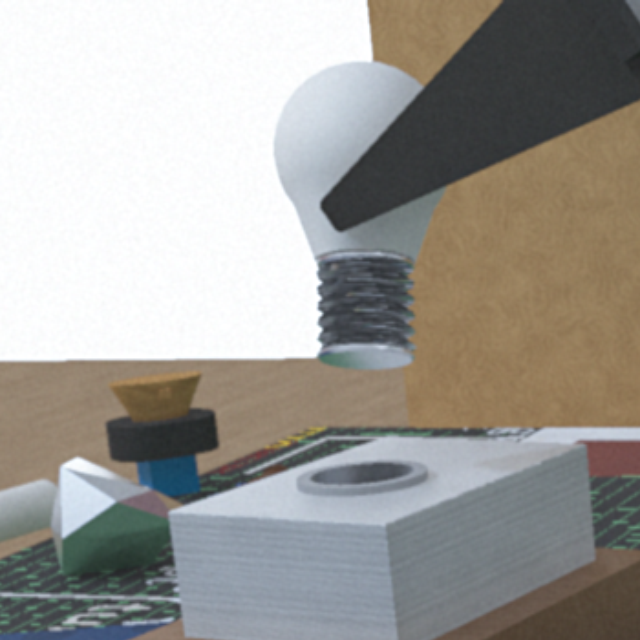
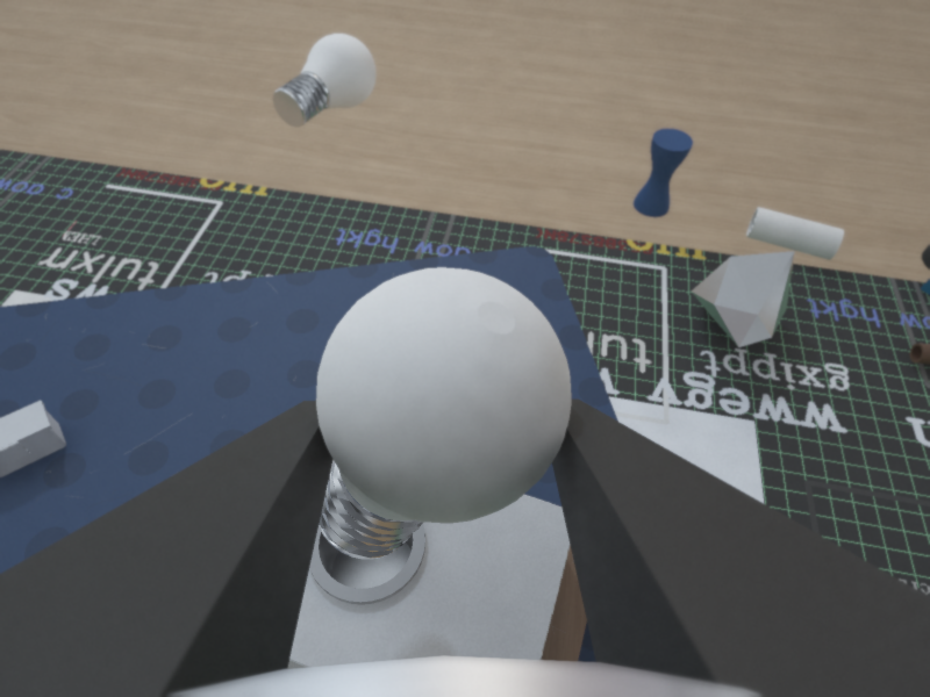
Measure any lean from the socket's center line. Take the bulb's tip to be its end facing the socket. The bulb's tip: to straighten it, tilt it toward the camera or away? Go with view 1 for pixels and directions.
Away, by 20°.
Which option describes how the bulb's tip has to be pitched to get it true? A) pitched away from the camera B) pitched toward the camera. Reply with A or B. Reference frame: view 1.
A
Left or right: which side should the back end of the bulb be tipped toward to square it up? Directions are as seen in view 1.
Left
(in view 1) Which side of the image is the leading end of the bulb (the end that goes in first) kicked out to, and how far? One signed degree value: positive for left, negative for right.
5°
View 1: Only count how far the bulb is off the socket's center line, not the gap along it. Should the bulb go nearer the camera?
Yes
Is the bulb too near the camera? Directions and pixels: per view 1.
No
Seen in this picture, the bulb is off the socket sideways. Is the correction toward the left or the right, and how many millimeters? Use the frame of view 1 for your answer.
Toward the left, 4.1 mm
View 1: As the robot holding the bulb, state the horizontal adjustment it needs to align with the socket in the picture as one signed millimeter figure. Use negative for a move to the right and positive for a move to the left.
+4.1 mm
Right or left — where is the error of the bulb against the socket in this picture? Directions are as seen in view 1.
Right
